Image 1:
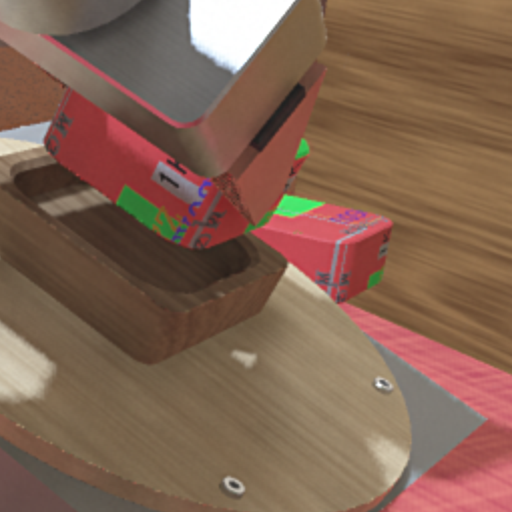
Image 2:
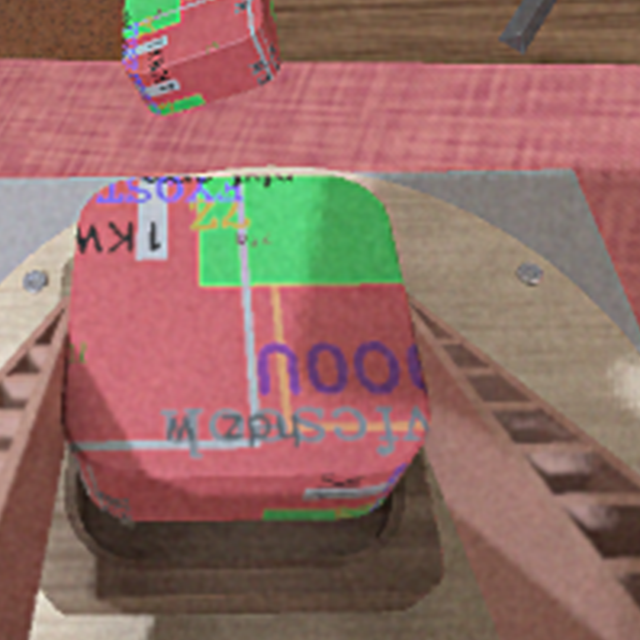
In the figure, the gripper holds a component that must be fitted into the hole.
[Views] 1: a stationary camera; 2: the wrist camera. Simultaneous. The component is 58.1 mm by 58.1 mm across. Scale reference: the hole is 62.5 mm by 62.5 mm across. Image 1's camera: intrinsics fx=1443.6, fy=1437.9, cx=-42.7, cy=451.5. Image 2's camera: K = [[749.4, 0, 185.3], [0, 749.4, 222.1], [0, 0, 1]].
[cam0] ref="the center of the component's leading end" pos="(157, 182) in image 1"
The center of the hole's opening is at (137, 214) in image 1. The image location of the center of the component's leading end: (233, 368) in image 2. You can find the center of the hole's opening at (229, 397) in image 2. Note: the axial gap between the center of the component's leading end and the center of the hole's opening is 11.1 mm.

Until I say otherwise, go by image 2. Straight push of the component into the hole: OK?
Yes. It's lined up and straight, so guide it straight in.
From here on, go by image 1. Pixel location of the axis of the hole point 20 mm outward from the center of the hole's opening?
(168, 156)
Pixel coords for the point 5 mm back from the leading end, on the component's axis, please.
(164, 167)
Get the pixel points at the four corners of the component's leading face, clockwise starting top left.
(30, 142), (131, 119), (276, 220), (186, 255)
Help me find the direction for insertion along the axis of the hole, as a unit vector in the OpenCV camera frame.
[-0.36, 0.74, 0.57]
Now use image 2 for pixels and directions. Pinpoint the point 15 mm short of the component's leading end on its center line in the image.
(236, 332)
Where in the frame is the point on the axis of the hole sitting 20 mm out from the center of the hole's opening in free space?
(233, 353)
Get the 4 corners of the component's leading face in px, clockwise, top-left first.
(98, 252), (354, 248), (401, 514), (80, 518)
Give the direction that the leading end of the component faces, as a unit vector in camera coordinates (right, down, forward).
[0.01, 0.60, 0.80]
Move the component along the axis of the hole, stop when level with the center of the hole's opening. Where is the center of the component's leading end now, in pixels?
(230, 391)
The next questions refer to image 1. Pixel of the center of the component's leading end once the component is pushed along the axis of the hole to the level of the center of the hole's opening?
(140, 214)
